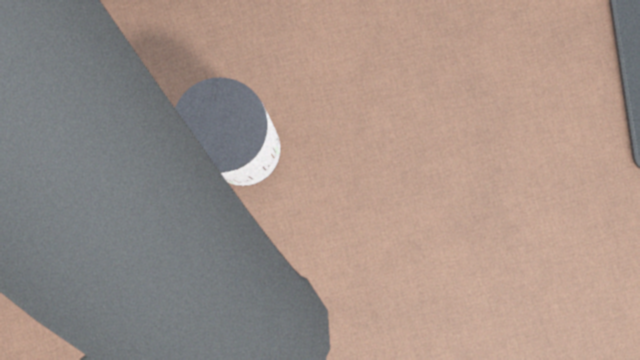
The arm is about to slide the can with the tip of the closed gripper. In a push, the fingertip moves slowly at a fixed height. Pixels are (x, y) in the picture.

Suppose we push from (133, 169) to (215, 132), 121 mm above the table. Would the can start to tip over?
Yes
